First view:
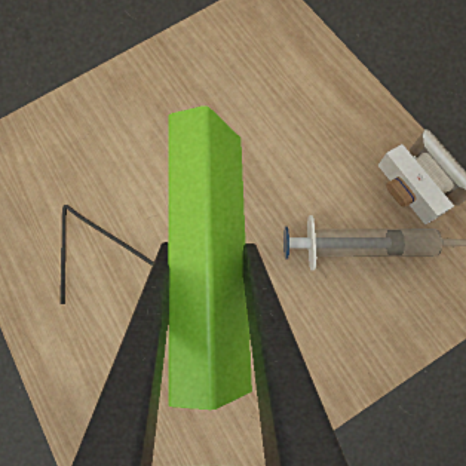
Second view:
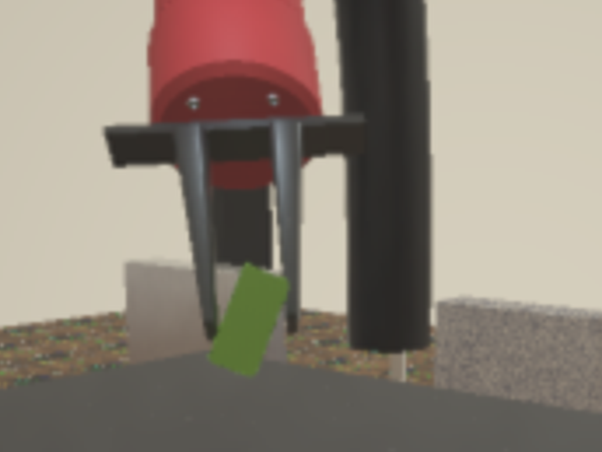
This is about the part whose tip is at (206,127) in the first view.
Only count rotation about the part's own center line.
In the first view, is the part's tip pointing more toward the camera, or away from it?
Away
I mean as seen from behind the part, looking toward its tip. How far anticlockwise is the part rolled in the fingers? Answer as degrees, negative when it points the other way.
25.8
